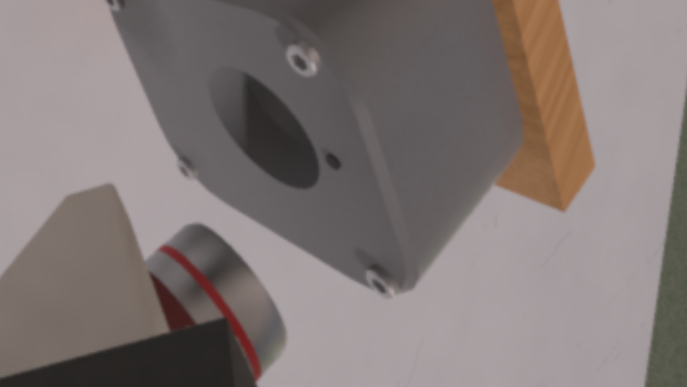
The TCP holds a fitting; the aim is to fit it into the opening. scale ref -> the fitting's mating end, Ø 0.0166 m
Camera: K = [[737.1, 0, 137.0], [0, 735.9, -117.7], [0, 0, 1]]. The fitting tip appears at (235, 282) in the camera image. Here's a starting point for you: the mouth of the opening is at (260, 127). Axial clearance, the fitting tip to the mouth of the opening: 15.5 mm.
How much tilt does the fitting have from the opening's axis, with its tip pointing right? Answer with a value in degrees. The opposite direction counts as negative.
2

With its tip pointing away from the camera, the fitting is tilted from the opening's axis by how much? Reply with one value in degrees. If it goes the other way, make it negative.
-1
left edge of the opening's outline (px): (210, 73)
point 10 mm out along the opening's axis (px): (207, 177)
